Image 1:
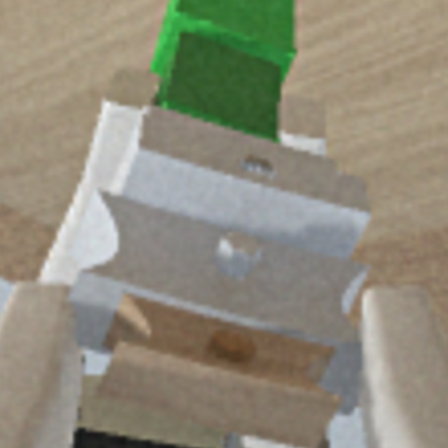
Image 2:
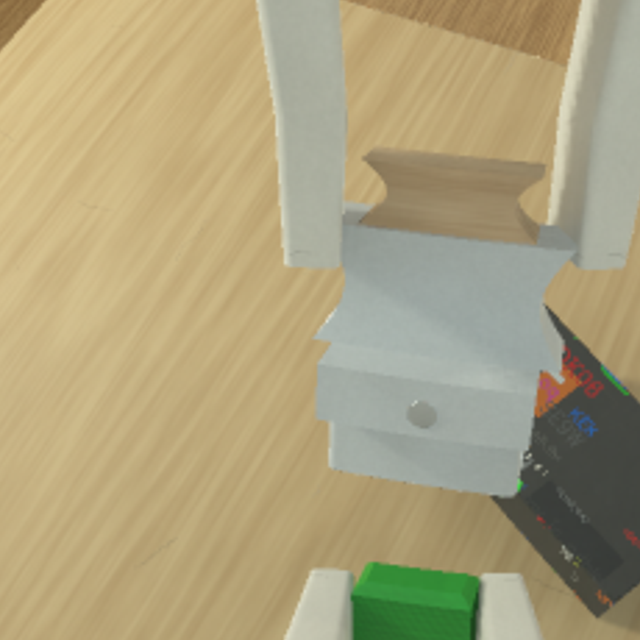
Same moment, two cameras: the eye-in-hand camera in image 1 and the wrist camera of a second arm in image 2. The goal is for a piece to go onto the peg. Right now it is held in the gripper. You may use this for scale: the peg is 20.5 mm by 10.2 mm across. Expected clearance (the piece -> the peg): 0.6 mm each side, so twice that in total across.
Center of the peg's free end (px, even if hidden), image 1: (211, 149)
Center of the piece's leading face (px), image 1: (220, 185)
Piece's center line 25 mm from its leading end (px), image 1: (220, 278)
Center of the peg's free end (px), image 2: (417, 578)
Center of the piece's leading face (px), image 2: (430, 453)
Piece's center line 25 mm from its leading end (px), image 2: (442, 320)
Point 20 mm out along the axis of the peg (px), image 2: (419, 482)
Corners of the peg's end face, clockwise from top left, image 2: (374, 561), (467, 574), (461, 593), (365, 580)
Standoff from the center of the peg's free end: 22.9 mm
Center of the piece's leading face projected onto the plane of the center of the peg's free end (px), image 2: (427, 563)
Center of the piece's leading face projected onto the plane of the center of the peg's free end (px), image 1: (226, 126)
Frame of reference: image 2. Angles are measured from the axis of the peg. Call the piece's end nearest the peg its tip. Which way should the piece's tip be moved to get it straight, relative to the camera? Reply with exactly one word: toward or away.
toward
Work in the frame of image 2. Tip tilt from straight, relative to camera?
5° away from the camera.
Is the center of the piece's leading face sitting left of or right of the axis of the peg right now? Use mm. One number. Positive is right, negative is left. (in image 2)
1.8
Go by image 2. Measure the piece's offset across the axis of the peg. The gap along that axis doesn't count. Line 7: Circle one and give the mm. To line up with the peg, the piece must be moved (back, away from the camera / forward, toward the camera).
Forward, toward the camera, 4.7 mm
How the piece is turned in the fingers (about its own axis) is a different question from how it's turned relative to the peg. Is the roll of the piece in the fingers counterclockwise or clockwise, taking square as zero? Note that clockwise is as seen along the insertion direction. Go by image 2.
Clockwise
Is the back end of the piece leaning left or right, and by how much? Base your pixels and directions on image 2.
Right, 3°
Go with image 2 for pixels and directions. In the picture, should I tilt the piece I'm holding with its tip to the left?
No
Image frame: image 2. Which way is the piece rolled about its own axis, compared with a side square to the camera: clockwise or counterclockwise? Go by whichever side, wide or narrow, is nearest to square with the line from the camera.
Clockwise
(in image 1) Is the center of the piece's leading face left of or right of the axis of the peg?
Right
